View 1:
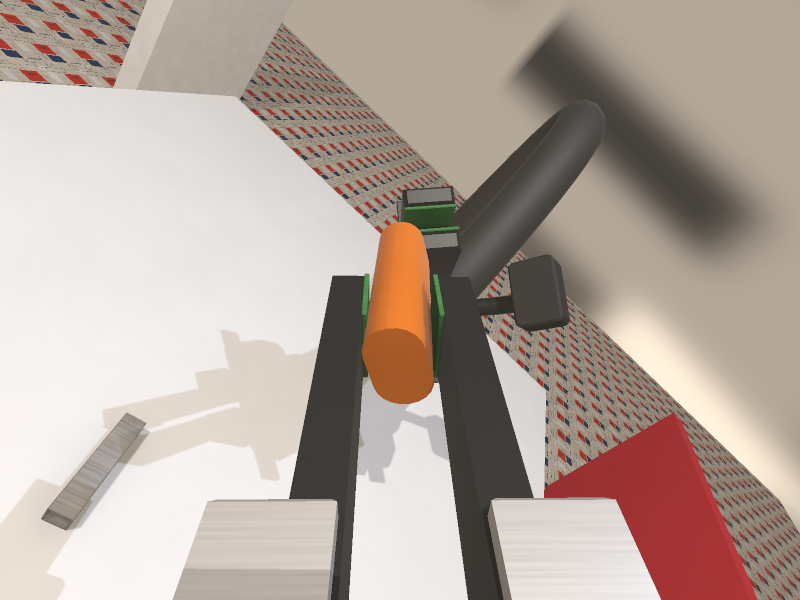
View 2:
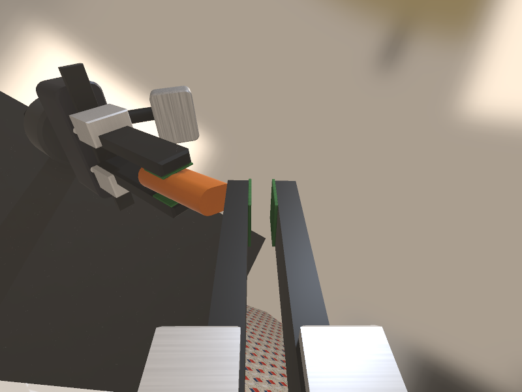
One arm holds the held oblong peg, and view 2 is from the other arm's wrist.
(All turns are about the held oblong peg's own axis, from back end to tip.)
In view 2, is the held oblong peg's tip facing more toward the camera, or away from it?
toward
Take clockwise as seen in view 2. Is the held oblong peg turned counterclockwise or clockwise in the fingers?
clockwise
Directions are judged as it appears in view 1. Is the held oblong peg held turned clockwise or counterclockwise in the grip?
counterclockwise
